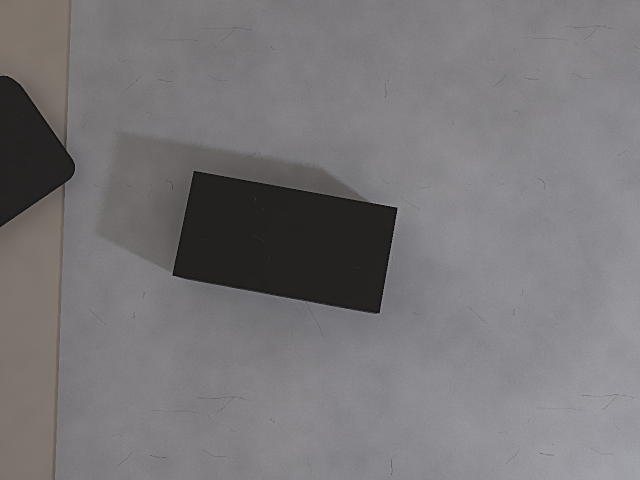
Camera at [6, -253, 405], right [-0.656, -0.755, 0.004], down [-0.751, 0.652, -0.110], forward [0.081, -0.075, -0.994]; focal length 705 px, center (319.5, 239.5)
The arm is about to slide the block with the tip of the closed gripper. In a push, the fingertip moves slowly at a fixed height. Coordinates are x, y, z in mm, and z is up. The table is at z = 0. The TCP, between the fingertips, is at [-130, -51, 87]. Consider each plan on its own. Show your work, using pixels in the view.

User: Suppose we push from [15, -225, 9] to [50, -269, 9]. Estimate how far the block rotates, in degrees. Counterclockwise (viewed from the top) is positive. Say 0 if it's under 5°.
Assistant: Center of mass: [287, 244]
Path: [268, 340] to [287, 241]
Looking along the push, its line passes 1 mm left of the center of mass.
That leaves almost no lever to turn it.
Answer: 0

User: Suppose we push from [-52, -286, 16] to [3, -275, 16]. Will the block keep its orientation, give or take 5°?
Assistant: Center of mass: [287, 244]
Path: [433, 360] to [352, 296]
Looking along the push, its line passes 1 mm left of the center of mass.
That leaves almost no lever to turn it.
Answer: Yes

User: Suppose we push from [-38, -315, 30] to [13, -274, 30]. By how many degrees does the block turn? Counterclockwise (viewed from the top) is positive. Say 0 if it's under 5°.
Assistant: Center of mass: [287, 244]
Path: [460, 304] to [338, 282]
Looking along the push, its line passes 16 mm left of the center of mass.
Pushing on the left turns it clockwise.
Answer: -7
